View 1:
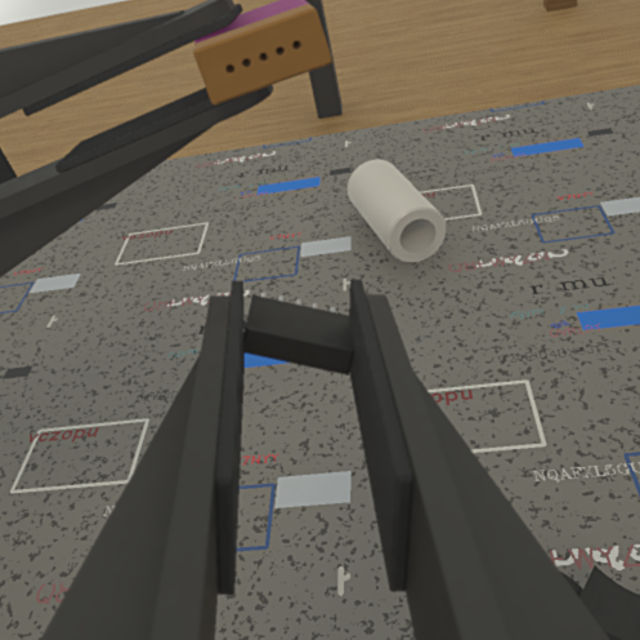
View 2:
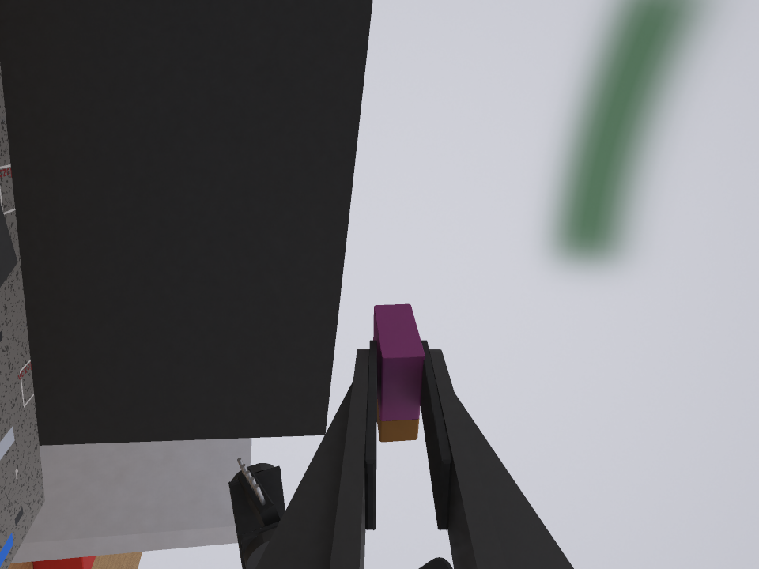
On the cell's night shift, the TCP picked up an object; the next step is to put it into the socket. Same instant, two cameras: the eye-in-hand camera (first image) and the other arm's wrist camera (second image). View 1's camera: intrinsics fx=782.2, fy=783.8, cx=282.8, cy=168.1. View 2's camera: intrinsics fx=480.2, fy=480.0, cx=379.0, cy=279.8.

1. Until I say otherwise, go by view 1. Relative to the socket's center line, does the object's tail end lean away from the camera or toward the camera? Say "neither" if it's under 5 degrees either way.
toward

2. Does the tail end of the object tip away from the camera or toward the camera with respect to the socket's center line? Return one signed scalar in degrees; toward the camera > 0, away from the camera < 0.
9

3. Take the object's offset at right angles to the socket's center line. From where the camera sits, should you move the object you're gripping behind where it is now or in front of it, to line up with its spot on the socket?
In front

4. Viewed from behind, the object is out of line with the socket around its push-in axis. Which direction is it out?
Clockwise

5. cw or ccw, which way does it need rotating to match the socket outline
ccw

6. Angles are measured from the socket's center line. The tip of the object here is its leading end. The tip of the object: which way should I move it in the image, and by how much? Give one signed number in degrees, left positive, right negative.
4°

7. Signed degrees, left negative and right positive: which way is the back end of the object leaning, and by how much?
-4°

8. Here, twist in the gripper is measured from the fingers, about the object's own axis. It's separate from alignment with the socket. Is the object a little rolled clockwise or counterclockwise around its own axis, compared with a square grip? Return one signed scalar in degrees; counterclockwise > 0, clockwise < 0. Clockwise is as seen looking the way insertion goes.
-12

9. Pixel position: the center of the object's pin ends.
(298, 302)

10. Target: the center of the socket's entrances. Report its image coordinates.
(263, 57)

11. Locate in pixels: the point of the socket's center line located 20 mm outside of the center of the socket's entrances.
(273, 84)

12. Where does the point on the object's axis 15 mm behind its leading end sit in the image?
(297, 341)

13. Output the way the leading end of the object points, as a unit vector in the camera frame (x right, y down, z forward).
[0.03, -0.16, 0.99]

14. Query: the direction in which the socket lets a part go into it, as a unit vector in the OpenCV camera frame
[-0.08, -0.29, 0.95]

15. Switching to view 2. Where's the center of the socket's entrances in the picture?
(393, 410)

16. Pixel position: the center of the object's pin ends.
(247, 472)

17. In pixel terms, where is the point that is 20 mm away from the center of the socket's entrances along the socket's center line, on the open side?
(390, 467)

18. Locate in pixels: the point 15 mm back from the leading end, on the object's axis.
(265, 514)

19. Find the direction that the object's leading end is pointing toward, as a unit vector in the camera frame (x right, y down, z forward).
[-0.16, -0.87, -0.47]

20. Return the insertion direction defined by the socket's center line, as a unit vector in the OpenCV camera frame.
[0.02, -0.86, -0.51]

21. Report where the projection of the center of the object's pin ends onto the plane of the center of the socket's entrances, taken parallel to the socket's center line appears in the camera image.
(242, 444)

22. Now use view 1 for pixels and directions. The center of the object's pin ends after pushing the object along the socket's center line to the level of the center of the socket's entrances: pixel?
(292, 275)

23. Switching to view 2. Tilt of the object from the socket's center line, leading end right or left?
left

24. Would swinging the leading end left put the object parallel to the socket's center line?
no

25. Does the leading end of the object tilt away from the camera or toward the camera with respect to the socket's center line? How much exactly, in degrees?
away, 4 degrees

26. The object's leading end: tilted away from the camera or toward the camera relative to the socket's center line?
away
